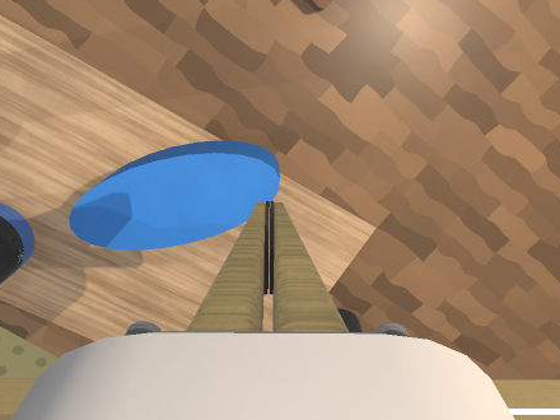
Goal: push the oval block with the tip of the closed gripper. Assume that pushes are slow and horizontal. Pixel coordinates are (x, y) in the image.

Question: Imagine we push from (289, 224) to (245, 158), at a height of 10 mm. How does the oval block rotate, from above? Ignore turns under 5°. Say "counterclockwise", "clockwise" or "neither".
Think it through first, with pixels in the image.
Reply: In the image, it goes mostly up.
The center of mass is at (179, 193). Projected to the push's height, it's at (182, 189).
The push's line passes right of the center of mass.
Pushing up, right of the center of mass, turns it counterclockwise.
Answer: counterclockwise
